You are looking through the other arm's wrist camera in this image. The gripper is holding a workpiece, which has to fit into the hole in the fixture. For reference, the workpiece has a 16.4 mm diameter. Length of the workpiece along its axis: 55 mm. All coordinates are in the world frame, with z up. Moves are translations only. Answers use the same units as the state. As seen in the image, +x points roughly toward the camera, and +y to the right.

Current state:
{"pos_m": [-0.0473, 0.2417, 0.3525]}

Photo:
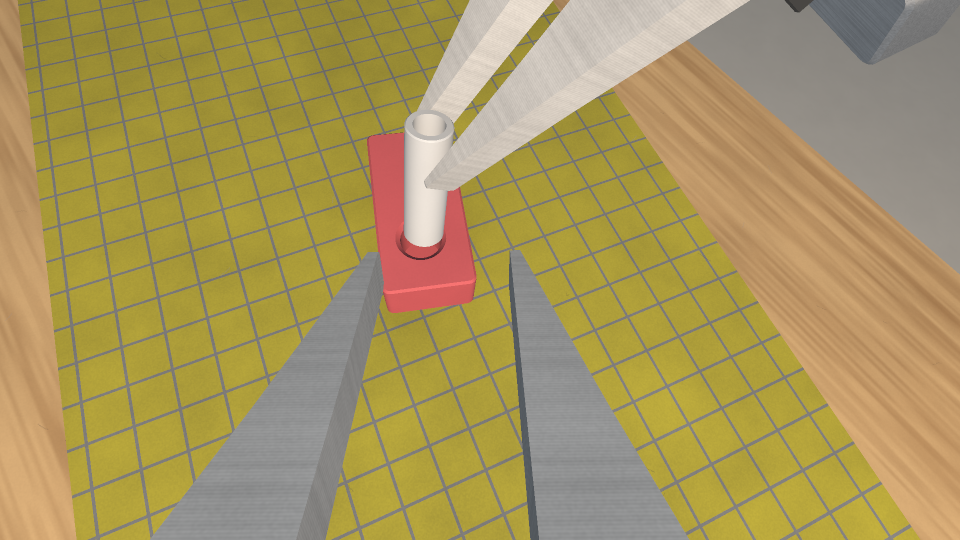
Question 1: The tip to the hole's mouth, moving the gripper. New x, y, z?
[-0.0470, 0.2403, 0.3480]
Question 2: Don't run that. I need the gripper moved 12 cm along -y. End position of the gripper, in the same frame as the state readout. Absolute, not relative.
[-0.0473, 0.1217, 0.3525]
